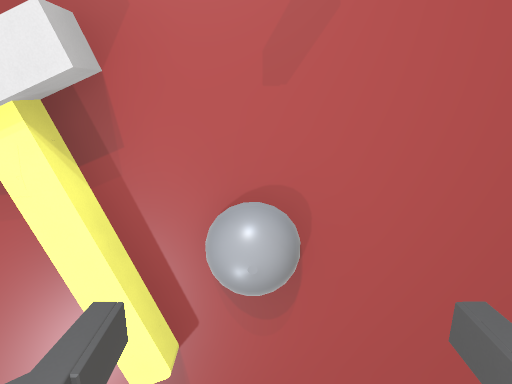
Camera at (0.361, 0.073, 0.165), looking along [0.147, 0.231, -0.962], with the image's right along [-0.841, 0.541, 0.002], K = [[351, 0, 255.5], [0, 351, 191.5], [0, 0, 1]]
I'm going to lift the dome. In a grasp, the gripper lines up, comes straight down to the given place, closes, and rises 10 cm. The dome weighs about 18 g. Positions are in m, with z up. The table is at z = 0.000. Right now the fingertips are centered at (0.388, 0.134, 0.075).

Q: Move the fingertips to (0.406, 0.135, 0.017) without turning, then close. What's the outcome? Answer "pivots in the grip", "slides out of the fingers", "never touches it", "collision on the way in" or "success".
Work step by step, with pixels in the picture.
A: Open fingertips: (142, 261) and (349, 261)
Their height above the table: 0.017 m
Way in: clear.
The fingers overlap it by 0.007 m from their tips.
They meet a corner or a slope.
That's too steep for friction to hold.
Answer: slides out of the fingers

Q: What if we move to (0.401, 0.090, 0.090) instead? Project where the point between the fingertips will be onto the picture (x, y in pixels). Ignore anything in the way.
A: (150, 250)

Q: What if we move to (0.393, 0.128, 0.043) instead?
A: (261, 264)

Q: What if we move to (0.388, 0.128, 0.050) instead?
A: (274, 266)

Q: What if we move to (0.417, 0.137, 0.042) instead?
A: (224, 309)
